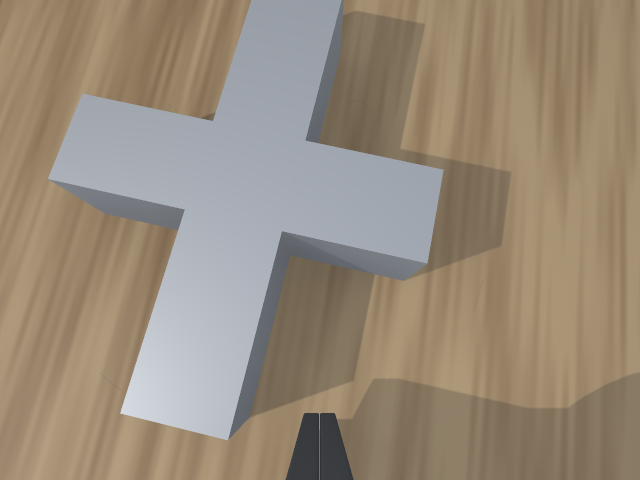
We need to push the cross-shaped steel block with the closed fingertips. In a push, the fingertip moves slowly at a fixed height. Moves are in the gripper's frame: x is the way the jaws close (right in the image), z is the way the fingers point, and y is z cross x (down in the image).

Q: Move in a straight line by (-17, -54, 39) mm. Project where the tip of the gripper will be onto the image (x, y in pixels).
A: (264, 199)

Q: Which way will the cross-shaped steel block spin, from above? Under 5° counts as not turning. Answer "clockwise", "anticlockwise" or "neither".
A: neither
